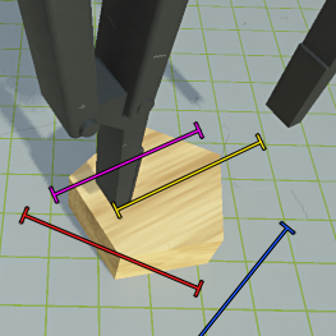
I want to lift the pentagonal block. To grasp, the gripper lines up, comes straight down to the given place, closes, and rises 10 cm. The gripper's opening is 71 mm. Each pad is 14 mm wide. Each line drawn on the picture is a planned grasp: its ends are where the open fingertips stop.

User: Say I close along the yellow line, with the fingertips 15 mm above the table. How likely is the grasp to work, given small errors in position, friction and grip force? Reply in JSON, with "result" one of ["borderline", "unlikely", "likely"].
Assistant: {"result": "unlikely"}
